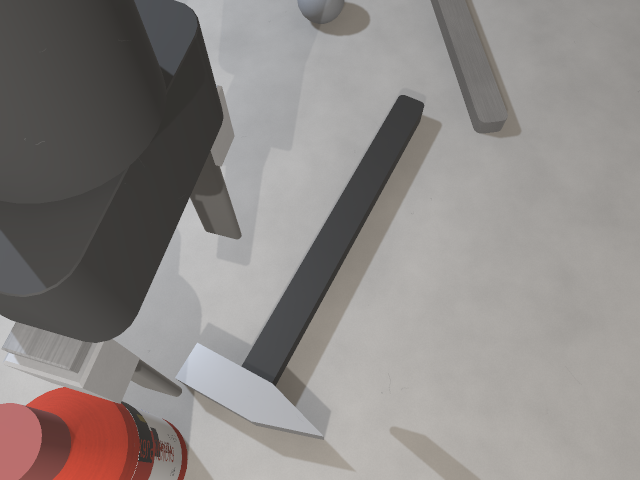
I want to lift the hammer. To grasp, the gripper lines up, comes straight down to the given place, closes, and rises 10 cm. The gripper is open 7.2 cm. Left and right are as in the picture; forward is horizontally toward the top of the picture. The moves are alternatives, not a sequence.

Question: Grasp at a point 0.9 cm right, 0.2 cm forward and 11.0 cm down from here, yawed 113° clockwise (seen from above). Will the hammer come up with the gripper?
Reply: No

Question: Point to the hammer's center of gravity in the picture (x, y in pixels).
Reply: [259, 365]

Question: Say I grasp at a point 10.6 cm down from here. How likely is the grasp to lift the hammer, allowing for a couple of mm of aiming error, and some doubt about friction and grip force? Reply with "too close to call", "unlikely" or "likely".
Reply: likely
